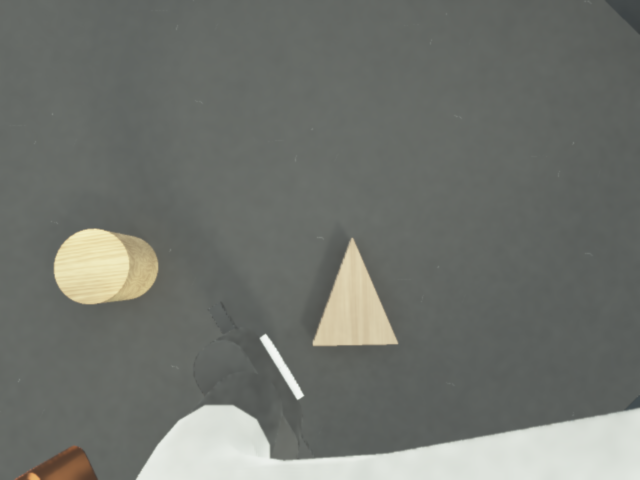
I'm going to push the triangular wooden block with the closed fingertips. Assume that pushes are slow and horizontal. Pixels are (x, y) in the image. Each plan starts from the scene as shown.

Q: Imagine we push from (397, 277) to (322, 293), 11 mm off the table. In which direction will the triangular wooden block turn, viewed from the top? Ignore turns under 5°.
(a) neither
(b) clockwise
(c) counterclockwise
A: c

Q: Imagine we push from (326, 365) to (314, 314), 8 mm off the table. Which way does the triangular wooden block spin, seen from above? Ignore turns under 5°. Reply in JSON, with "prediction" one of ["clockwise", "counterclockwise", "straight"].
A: {"prediction": "clockwise"}

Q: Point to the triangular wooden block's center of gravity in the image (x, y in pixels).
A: (353, 307)

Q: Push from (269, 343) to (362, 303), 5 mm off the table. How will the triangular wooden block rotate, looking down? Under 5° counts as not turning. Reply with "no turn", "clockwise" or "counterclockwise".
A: counterclockwise

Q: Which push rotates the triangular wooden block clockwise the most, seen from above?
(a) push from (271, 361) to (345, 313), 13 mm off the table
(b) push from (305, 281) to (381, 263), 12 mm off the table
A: (b)

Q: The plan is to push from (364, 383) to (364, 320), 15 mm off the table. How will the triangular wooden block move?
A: It slides, and turns counterclockwise by about 25° (seen from above).

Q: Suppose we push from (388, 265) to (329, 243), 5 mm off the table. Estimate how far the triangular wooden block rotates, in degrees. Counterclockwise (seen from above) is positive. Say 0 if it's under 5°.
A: 30
